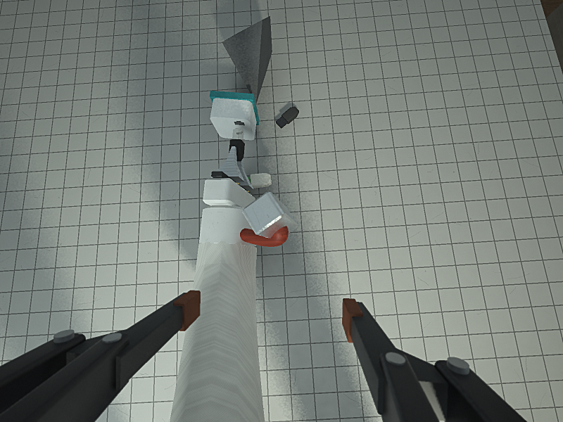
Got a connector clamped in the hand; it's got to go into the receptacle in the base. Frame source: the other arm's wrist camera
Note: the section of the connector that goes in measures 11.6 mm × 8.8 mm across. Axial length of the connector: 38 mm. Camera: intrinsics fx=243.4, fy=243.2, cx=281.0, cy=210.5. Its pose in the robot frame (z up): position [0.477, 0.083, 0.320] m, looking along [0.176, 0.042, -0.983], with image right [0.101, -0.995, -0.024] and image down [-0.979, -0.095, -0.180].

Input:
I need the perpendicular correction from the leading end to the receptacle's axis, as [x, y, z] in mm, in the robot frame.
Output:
[0.0, 0.1, 0.2]
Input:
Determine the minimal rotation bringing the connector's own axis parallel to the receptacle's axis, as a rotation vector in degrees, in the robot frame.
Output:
[0, 2, -2]
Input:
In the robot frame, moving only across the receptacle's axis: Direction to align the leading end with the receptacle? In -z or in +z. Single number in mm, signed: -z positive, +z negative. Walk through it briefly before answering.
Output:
Move right ≈ -0.1 mm, along [0.00, -0.97, -0.26]
Move away from the camera ≈ -0.1 mm, along [0.00, 0.26, -0.97]
z: -0.1 × -0.26 + -0.1 × -0.97 = 0.1 mm
Answer: -0.1
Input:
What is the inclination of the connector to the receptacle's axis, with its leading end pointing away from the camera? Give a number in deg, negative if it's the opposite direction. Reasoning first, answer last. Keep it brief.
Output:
If it were straight, the connector would be seen about 63° from end-on
It's seen about 65° from end-on
Its tail end leans 65 - 63 = 2° away from the camera, so its leading end points towards the camera
Answer: -2
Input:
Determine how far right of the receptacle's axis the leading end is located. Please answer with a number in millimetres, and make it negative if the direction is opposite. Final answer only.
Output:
0.1
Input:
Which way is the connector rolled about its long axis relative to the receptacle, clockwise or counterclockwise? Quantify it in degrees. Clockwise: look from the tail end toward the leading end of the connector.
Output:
Hard to tell from this view: probably between 3° clockwise and 45° counterclockwise. A closer look or another angle would help.
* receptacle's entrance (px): (239, 123)
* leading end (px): (238, 130)
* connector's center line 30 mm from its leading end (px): (236, 153)
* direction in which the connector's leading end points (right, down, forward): [0.06, -0.99, 0.14]
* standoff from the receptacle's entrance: 8.8 mm
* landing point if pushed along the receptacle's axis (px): (239, 123)
